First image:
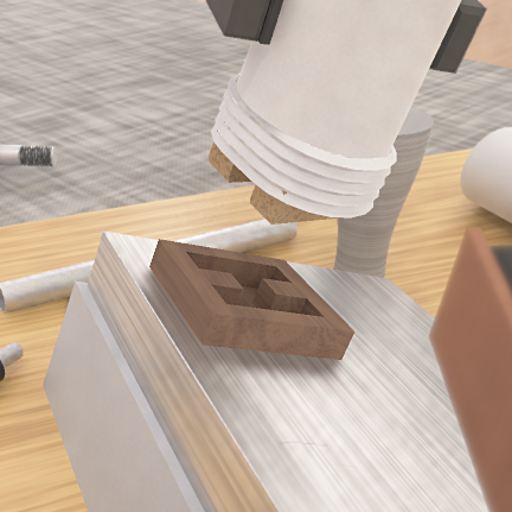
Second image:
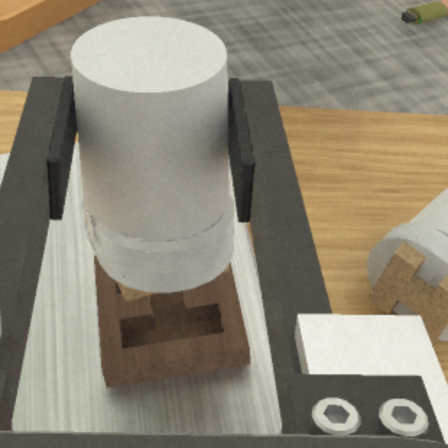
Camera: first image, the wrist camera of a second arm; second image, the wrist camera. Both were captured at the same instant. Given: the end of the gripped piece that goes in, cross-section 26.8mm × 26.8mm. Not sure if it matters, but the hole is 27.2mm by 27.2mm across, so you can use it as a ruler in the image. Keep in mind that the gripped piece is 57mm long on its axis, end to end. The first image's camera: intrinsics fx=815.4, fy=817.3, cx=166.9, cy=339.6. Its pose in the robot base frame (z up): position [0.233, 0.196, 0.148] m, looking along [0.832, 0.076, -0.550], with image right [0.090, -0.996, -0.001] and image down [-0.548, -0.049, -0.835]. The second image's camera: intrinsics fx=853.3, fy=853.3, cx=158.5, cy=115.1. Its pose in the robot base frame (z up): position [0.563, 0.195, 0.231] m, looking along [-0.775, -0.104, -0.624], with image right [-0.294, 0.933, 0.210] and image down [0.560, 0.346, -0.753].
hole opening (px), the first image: (253, 283)
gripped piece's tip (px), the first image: (281, 190)
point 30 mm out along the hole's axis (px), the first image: (298, 168)
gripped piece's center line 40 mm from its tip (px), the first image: (350, 25)
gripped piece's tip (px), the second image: (158, 255)
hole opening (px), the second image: (166, 298)
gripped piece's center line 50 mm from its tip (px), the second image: (149, 80)
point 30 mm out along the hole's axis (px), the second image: (154, 226)
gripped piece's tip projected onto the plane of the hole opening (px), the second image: (168, 309)
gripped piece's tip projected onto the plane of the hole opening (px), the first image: (247, 276)
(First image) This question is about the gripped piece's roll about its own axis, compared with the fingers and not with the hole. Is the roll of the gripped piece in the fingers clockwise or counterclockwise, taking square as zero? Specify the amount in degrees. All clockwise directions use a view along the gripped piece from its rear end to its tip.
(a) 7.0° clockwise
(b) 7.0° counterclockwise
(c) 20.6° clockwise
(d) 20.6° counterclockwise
d
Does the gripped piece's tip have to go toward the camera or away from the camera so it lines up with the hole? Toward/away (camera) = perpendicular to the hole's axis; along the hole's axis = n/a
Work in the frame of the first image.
toward
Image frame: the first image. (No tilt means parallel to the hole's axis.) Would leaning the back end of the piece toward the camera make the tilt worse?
Yes
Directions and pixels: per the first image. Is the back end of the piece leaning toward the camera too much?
Yes
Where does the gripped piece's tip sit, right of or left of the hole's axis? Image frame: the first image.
left
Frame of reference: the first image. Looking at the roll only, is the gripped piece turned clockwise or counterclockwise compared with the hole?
counterclockwise
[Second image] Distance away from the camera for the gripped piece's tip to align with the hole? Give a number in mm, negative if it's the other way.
3.8
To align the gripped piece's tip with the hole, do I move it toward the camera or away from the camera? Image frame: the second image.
away
